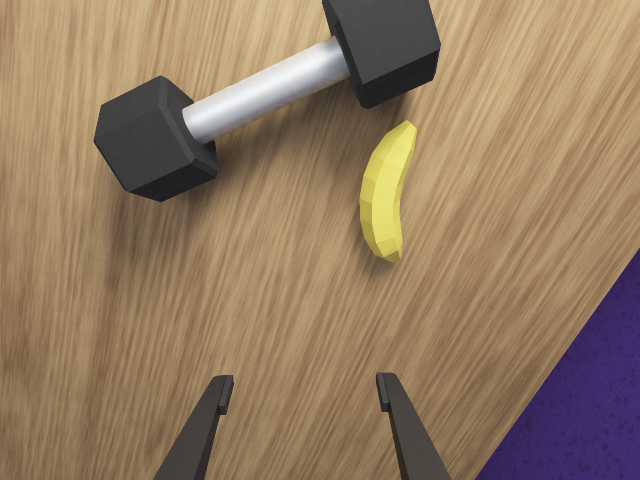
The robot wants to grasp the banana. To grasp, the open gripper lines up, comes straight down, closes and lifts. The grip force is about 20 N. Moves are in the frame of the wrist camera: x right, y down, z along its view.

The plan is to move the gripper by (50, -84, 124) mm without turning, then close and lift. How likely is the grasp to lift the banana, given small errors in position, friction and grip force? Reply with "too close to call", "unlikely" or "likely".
too close to call

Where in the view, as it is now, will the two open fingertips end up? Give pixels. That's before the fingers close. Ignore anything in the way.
(341, 199) and (422, 198)

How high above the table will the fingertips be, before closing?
16 mm
